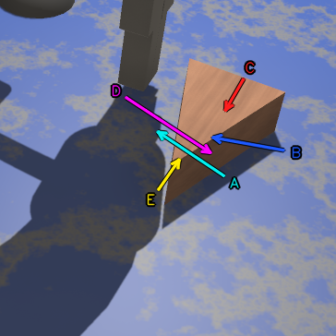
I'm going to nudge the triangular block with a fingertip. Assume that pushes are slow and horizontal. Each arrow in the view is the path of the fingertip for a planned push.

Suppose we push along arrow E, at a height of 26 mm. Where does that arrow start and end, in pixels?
From (158, 189) to (179, 159)

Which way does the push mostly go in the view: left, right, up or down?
up

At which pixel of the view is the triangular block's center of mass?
(212, 122)

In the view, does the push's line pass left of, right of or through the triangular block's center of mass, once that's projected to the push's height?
Through it

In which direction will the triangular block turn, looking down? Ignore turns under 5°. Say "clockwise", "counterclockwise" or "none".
none
